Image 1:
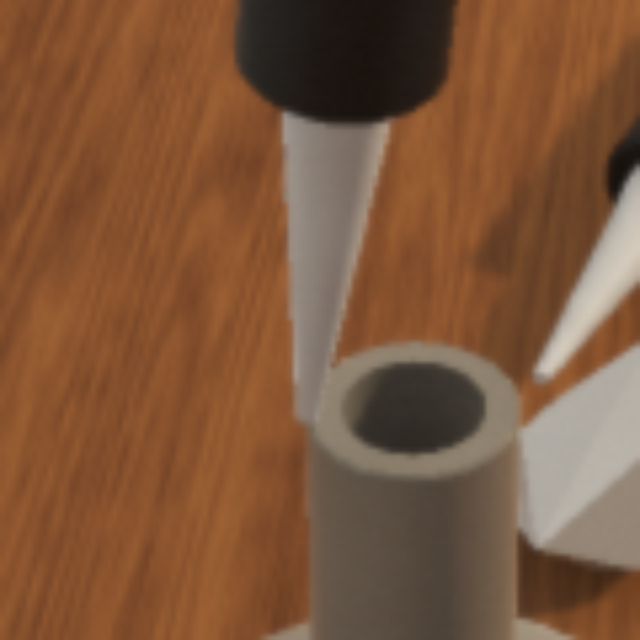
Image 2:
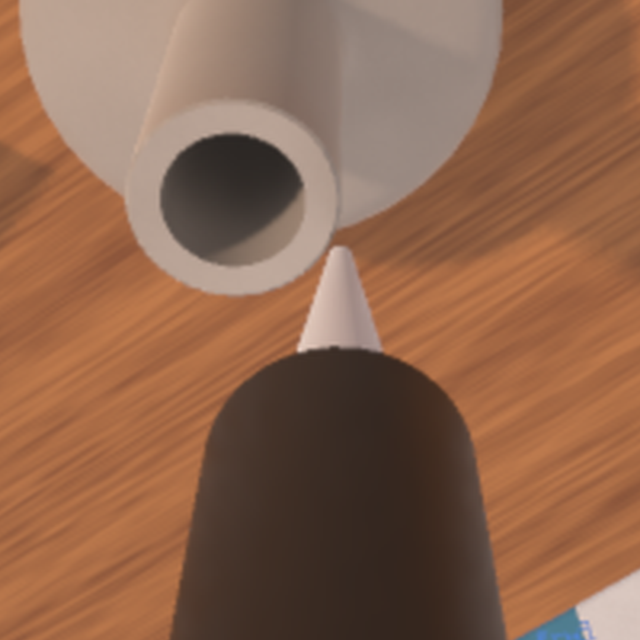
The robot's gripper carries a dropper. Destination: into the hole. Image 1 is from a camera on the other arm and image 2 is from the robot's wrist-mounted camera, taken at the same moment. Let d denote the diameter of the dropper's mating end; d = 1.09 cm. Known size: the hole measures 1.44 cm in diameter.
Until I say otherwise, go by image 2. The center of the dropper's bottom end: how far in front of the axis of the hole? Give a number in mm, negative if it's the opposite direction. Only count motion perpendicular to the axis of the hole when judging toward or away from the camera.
-3.5
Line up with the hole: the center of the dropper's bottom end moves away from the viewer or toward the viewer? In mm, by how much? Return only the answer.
3.5 mm toward
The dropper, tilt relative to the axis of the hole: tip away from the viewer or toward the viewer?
away
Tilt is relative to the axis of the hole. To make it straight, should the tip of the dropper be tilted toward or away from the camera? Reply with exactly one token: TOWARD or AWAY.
TOWARD
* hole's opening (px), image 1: [414, 407]
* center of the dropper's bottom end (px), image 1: [307, 415]
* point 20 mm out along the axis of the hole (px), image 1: [414, 247]
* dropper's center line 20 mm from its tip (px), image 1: [322, 263]
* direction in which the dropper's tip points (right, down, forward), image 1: [-0.16, 0.79, 0.59]
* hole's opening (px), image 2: [233, 200]
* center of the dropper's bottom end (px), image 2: [340, 256]
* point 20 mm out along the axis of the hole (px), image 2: [217, 296]
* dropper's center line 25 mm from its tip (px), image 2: [339, 359]
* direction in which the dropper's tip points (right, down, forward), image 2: [-0.01, -0.24, 0.97]
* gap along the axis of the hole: 3.3 mm
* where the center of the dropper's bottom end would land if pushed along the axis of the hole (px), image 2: [340, 241]
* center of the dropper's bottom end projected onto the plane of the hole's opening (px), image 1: [308, 441]
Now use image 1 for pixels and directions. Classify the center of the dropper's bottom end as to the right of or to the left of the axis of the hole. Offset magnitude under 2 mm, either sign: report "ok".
left
